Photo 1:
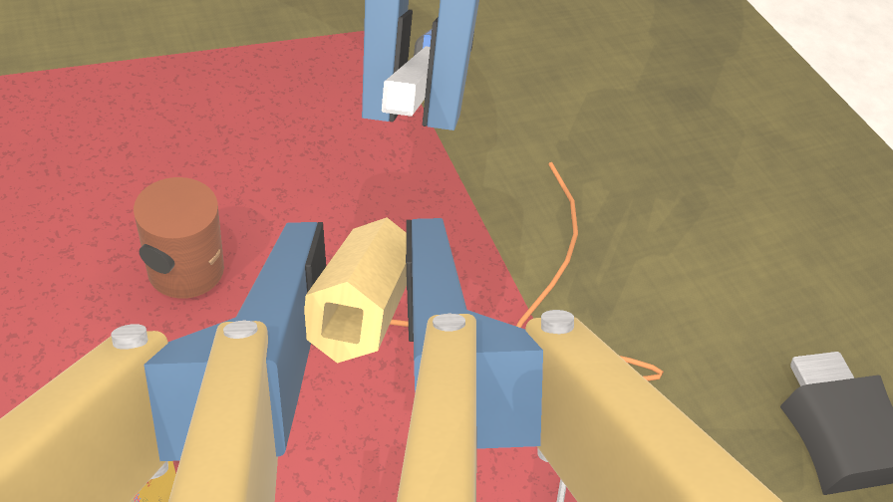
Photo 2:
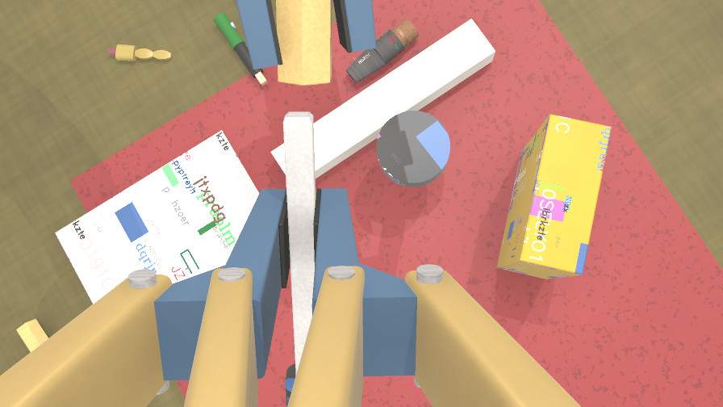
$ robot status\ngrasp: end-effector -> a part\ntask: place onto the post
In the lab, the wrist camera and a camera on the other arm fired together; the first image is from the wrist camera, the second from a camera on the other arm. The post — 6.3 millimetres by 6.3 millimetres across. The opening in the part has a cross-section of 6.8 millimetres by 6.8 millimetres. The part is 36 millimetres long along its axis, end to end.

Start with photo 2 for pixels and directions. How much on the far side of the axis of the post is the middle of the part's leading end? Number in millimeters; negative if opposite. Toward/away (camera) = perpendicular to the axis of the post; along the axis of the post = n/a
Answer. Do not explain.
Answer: 32

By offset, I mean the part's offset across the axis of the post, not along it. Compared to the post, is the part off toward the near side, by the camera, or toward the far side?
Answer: Toward the far side, 32 mm.

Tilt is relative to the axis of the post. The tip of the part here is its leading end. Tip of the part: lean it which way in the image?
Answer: Right

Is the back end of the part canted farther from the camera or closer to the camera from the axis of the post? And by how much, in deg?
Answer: Farther, 1°

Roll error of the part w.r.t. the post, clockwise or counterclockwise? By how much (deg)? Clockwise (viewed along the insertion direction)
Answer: Clockwise, 2°

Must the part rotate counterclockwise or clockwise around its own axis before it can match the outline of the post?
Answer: Counterclockwise
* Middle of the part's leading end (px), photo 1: (382,251)
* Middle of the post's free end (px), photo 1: (397,99)
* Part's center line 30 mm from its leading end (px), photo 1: (349,309)
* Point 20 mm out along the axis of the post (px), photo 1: (380,117)
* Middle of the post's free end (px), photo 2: (298,114)
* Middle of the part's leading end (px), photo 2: (305,79)
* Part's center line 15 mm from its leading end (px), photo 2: (304,20)
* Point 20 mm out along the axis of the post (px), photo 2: (294,21)
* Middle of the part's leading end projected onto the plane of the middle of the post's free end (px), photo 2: (305,81)
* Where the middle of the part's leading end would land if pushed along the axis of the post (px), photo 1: (382,251)
